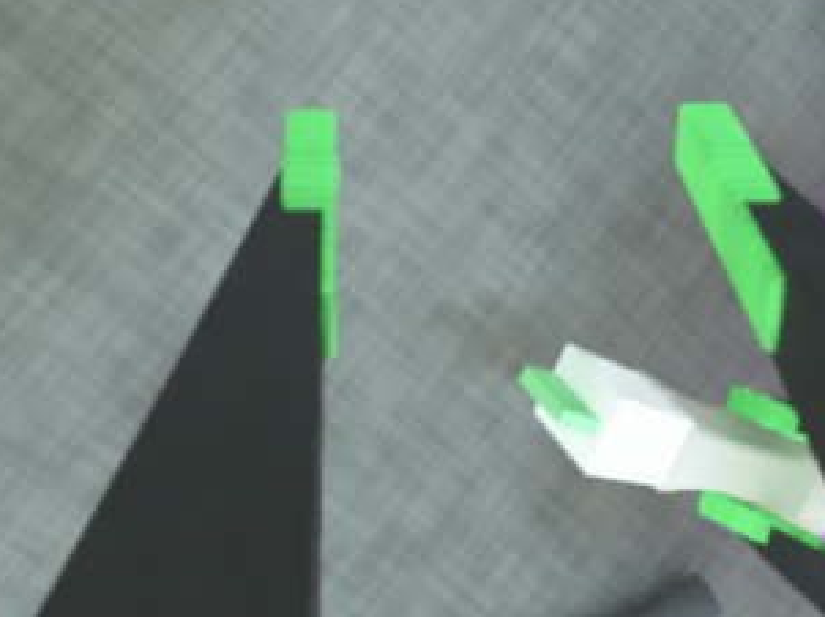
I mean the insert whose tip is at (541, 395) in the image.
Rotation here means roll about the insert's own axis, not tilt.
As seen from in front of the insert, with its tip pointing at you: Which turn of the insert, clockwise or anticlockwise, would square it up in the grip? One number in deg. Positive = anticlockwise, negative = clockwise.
15
